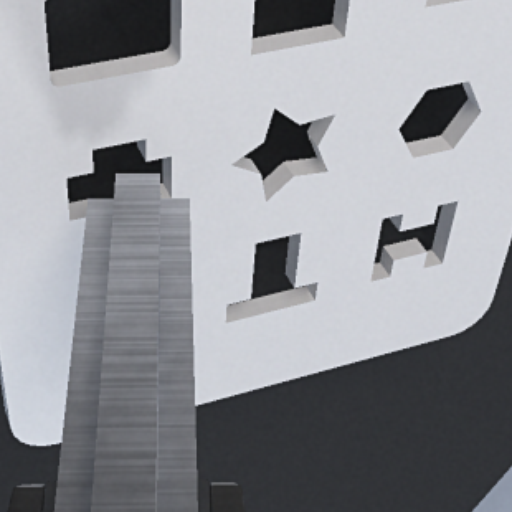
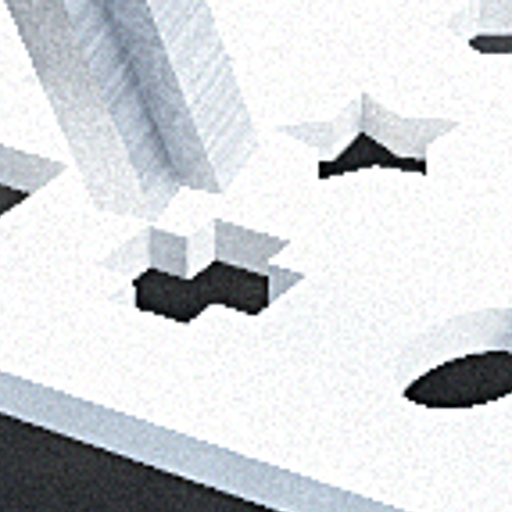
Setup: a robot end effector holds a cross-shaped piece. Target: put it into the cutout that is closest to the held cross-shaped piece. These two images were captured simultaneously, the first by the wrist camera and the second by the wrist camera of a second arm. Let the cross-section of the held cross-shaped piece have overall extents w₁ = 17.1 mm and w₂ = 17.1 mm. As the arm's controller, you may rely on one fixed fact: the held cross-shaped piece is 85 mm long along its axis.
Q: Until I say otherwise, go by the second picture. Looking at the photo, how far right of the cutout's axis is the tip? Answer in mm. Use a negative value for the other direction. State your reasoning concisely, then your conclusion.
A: Tip at (170, 155), cutout at (200, 269)
Gap along the axis ≈ 11.8 mm
Pushed straight in, it lands at (174, 263)
Its miss has a component of 25.9 px left
Scale that way ≈ 9.95 px/mm
Offset = 25.9 / 9.95 = 2.6 mm
=> -2.6
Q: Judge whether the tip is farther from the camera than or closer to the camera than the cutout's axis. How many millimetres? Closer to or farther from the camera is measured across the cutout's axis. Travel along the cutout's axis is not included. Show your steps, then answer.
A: The second picture: tip at (170, 155), cutout at (200, 269)
The first picture: tip at (139, 216), cutout at (120, 188)
Let g be the gap along the axis, d the offset away from the second picture's camera, and s the offset to the right in the second picture
s ≈ -2.6 mm
In the second picture it looks 11.0 mm out along the axis: 0.87 g + 0.49 d = 11.0
In the first picture it looks 0.7 mm across the axis (right is positive): 0.96 d + 0.26 s = 0.7
Solving: g = 11.8 mm, d = 1.4 mm
=> farther, 1.4 mm
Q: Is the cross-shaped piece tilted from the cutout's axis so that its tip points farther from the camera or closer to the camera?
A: farther
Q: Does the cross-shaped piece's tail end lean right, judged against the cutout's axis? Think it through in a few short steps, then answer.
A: Tip at (170, 155)
10 mm back along its center line: (138, 75)
If it were straight, that would be at (166, 58)
The difference has a component of 28.9 px left
At about 10.49 px/mm, that's 28.9 / 10.49 = 2.8 mm
Its tail end leans asin(2.8 / 10) = 16° that way, so its tip points right
=> no
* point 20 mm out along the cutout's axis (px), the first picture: (157, 259)
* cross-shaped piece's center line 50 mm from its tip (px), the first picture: (131, 427)
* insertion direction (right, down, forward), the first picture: [-0.35, -0.66, 0.67]
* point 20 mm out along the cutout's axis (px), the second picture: (194, 82)
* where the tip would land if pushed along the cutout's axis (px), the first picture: (118, 176)
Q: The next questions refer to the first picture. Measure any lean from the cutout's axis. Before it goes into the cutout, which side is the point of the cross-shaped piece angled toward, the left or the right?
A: It's angled toward the right.
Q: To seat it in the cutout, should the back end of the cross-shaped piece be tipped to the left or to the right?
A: right
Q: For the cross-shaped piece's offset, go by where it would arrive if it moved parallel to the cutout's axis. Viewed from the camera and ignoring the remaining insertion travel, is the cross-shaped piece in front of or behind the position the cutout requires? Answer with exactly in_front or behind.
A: in_front
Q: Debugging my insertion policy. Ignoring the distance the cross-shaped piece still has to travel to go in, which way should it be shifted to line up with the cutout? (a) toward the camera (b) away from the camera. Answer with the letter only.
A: b
